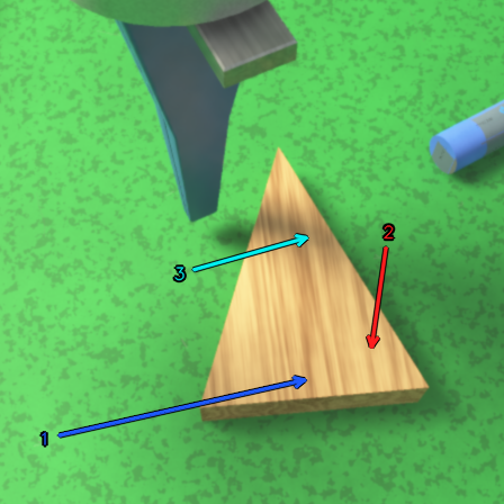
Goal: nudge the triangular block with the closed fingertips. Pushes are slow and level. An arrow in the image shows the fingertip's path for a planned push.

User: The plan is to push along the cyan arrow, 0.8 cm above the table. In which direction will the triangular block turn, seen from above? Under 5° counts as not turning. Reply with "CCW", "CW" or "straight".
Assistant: CW
